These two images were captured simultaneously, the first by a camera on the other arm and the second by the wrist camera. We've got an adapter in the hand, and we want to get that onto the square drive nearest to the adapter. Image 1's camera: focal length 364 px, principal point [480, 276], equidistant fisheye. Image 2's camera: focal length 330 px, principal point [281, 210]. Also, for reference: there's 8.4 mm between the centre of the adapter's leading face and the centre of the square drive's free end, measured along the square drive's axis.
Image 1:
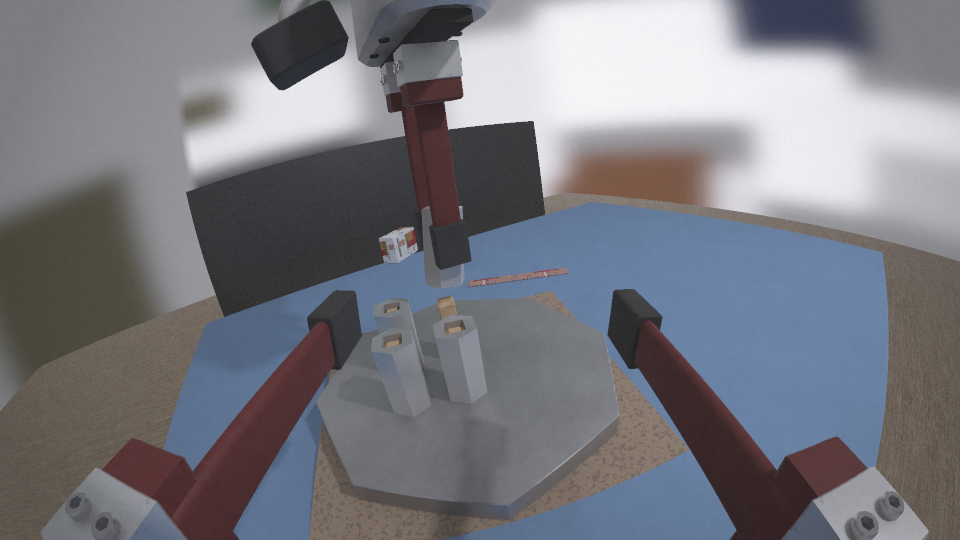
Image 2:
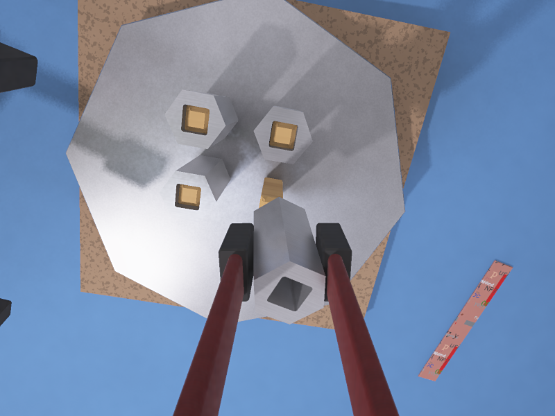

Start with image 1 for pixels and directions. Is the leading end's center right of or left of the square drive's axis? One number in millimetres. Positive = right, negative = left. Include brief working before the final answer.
Leading end at [445, 282], square drive at [445, 299]
Gap along the axis ≈ 8.4 mm
Pushed straight on, it lands at [447, 295]
Its miss has a component of 3.4 px right
Scale that way ≈ 1.78 px/mm
Offset = 3.4 / 1.78 = 1.9 mm
Answer: 1.9
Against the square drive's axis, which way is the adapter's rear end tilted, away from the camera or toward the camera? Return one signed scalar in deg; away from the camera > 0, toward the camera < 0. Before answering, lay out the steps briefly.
If it were straight, the adapter would be seen about 65° from end-on
It's seen about 71° from end-on
Its rear end leans 71 - 65 = 6° away from the camera, so its leading end points toward the camera
Answer: 6
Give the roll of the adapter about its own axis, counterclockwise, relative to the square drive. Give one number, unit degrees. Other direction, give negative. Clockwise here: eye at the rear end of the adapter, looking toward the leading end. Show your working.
Across its leading end, its midline runs from [428, 281] to [462, 282]
Matched to the square drive, that would run from [427, 283] to [462, 280]
So it's rolled about 19° clockwise
Answer: -19
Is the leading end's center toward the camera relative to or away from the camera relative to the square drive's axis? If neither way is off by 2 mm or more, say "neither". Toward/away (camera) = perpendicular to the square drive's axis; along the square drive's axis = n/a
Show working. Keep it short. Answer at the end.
Image 1: leading end at [445, 282], square drive at [445, 299]
Image 2: leading end at [279, 222], square drive at [270, 209]
Let g be the gap along the axis, d the offset away from image 1's camera, and s the offset to the right in image 1
s ≈ 1.9 mm
In image 1 it looks 9.4 mm out along the axis: 0.88 g + 0.47 d = 9.4
In image 2 it looks 4.1 mm across the axis (right is positive): 0.99 d - 0.14 s = 4.1
Solving: g = 8.3 mm, d = 4.4 mm
Answer: Away
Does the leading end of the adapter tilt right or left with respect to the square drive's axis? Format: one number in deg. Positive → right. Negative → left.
-8
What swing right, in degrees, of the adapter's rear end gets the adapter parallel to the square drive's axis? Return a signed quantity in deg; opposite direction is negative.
-8
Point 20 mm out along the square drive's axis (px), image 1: [438, 266]
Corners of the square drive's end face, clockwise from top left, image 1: [437, 297], [450, 294], [453, 301], [439, 304]
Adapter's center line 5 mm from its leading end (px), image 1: [444, 273]
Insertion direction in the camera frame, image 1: [0.13, 0.90, 0.43]
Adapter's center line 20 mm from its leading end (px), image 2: [283, 251]
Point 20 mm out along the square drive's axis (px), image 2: [268, 226]
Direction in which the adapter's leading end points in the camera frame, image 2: [-0.07, -0.45, 0.89]
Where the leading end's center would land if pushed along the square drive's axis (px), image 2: [279, 215]
